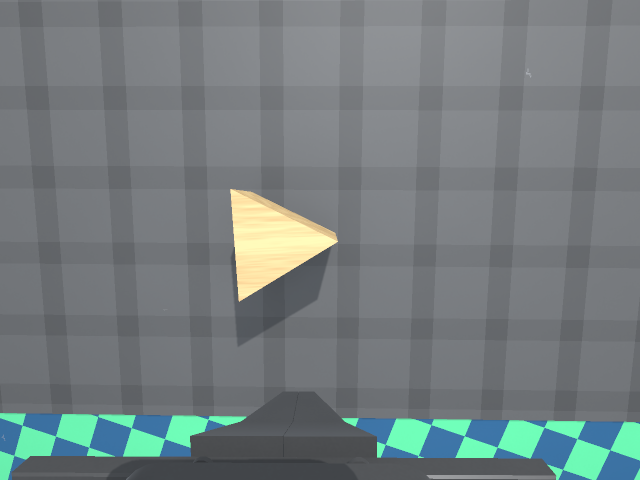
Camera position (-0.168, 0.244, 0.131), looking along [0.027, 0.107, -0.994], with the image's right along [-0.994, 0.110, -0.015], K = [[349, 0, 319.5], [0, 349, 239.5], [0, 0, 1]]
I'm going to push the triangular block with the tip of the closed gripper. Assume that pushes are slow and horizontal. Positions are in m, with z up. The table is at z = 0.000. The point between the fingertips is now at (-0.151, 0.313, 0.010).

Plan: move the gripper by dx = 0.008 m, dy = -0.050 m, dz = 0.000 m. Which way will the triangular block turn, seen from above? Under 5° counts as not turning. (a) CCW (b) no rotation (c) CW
c

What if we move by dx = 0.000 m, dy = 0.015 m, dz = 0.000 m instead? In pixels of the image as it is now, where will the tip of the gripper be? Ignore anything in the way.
(303, 432)

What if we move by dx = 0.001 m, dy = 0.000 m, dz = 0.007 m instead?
(294, 406)

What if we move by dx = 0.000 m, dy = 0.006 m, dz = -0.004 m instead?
(301, 404)
